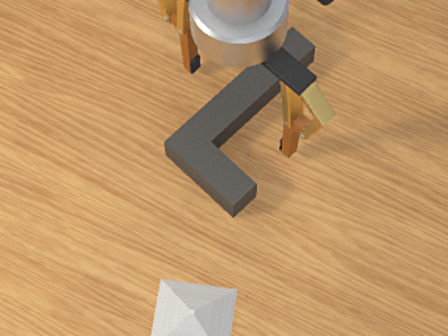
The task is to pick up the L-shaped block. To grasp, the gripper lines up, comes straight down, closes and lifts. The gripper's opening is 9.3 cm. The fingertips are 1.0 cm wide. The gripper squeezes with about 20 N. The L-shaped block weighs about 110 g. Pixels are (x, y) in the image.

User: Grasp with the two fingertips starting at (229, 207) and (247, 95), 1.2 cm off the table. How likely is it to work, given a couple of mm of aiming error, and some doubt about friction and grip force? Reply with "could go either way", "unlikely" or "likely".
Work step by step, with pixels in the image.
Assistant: Way in: a finger hits the L-shaped block at (242, 86).
Answer: unlikely
